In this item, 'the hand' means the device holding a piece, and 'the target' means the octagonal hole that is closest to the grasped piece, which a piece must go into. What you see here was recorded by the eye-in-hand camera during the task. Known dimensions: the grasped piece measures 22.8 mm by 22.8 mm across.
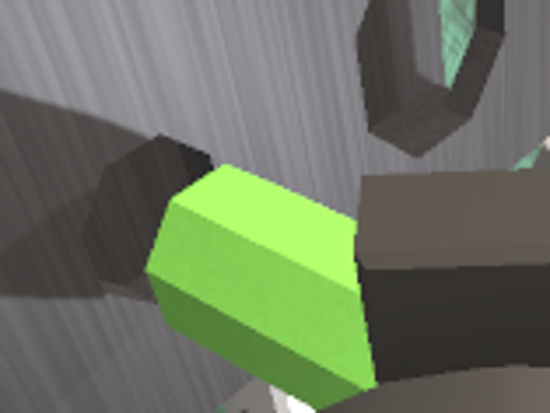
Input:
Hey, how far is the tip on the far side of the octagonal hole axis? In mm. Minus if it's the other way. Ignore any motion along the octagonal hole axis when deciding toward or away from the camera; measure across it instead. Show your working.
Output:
Tip at (214, 250), octagonal hole at (158, 222)
Gap along the axis ≈ 11.6 mm
Pushed straight in, it lands at (157, 221)
Its miss has a component of 0.8 px to the near side
Scale that way ≈ 5.49 px/mm
Offset = 0.8 / 5.49 = 0.1 mm
Answer: -0.1
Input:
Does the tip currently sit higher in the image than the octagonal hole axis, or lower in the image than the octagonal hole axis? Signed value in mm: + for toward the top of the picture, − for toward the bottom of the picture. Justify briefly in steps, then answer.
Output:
Tip at (214, 250), octagonal hole at (158, 222)
Gap along the axis ≈ 11.6 mm
Pushed straight in, it lands at (157, 221)
Its miss has a component of 1.1 px toward the top of the picture
Scale that way ≈ 7.06 px/mm
Offset = 1.1 / 7.06 = 0.2 mm
Answer: +0.2
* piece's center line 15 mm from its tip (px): (292, 290)
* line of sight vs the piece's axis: 47°
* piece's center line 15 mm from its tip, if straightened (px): (292, 290)
